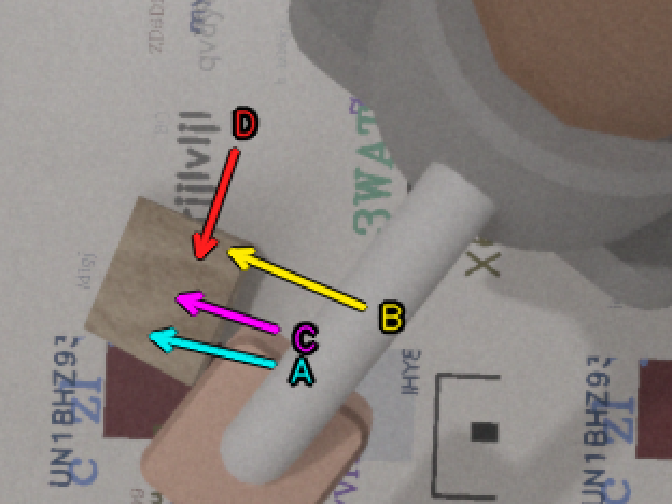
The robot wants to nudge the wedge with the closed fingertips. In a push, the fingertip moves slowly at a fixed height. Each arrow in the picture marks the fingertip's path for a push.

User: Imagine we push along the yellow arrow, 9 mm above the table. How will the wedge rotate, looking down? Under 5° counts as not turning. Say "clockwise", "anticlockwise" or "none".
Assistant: anticlockwise
